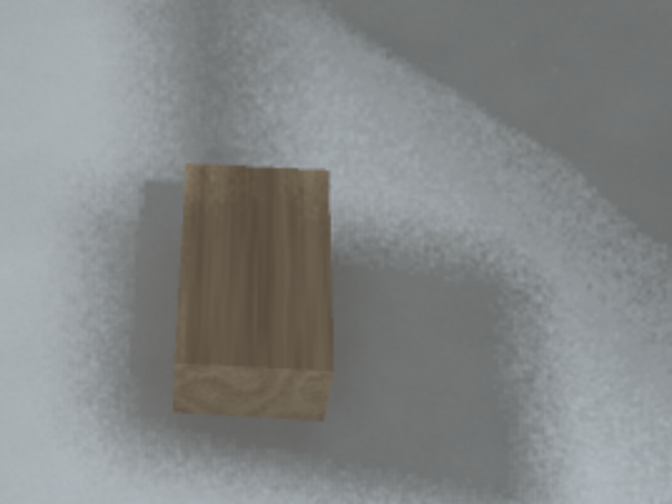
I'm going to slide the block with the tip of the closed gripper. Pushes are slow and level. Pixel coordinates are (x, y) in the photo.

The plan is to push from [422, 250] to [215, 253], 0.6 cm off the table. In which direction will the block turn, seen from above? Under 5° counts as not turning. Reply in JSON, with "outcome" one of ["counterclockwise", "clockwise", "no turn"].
{"outcome": "counterclockwise"}
